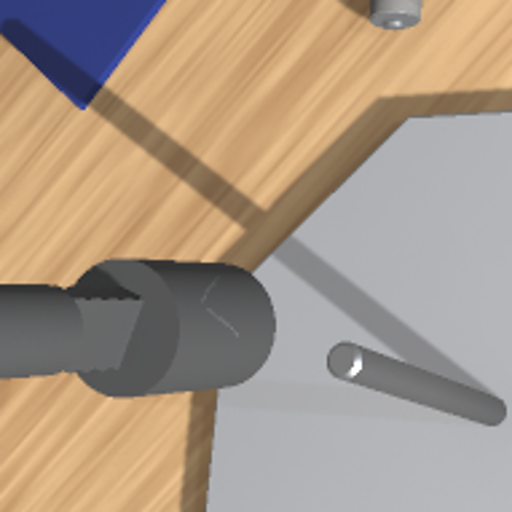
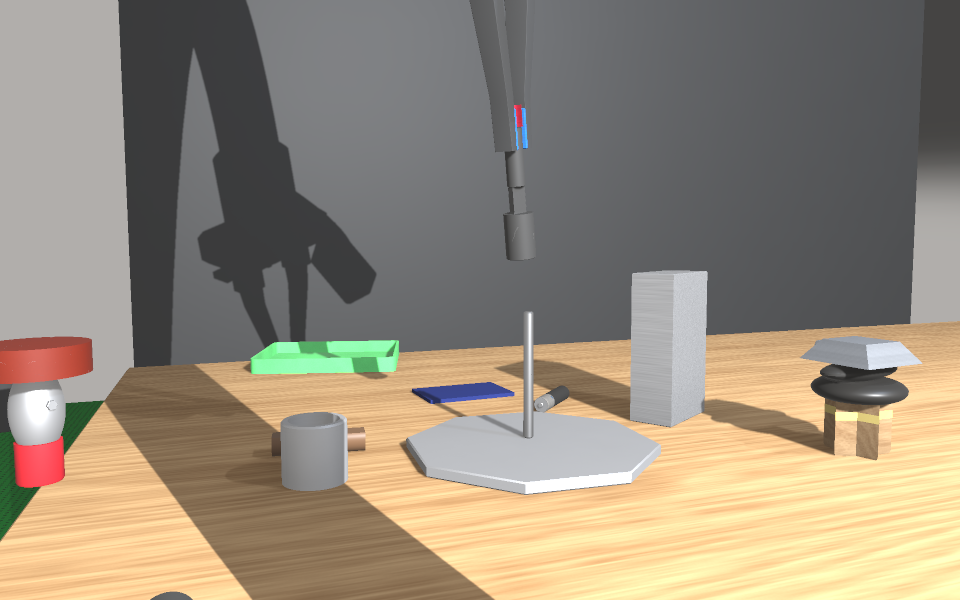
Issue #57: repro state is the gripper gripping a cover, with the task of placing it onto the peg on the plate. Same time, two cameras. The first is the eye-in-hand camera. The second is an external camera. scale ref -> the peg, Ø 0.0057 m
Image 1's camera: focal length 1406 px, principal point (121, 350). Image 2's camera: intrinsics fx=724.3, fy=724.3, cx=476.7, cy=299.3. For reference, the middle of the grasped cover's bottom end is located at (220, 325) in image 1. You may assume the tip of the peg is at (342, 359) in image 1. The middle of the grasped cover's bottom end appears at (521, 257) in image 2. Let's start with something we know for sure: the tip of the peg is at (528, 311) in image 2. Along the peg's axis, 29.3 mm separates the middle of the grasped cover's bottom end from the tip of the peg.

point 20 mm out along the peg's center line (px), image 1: (282, 339)
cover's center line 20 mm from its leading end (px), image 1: (140, 327)
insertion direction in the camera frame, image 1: [0.54, 0.14, 0.83]
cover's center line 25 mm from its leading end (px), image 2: (518, 212)
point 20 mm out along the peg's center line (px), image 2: (528, 274)
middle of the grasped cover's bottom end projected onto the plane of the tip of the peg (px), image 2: (521, 311)
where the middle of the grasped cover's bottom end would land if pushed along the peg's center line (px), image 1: (314, 357)
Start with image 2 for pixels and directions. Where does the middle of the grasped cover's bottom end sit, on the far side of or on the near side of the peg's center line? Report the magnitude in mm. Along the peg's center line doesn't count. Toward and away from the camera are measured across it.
2.1 mm to the far side
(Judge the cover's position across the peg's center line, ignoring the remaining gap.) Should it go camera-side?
Yes.
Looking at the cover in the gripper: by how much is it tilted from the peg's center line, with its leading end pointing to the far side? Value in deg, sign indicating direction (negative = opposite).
9
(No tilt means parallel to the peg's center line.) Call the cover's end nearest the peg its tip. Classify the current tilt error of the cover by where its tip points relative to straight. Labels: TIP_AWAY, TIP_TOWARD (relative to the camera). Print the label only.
TIP_AWAY
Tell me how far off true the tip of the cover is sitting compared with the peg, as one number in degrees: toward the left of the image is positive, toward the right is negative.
-4°
